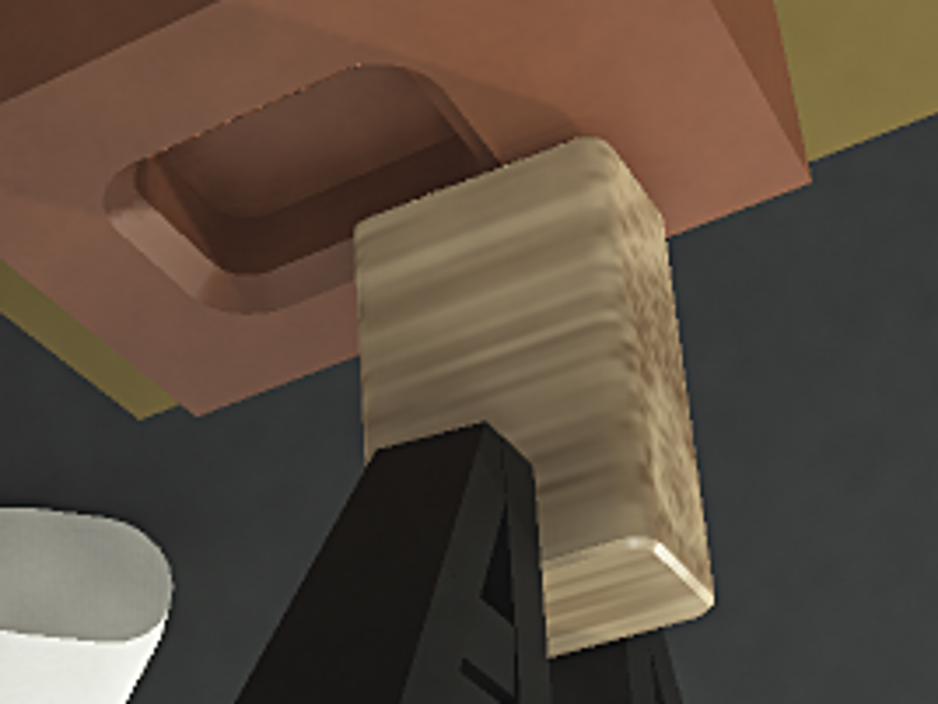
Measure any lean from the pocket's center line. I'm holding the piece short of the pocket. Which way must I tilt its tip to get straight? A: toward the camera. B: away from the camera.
B
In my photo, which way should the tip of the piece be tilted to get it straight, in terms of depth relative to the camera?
Away from the camera
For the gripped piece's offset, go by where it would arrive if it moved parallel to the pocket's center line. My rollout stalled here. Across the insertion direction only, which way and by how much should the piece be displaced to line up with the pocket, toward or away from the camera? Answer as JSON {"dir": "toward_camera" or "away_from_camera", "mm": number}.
{"dir": "toward_camera", "mm": 2.4}
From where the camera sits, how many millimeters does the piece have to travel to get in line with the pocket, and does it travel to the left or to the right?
9.8 mm, to the left
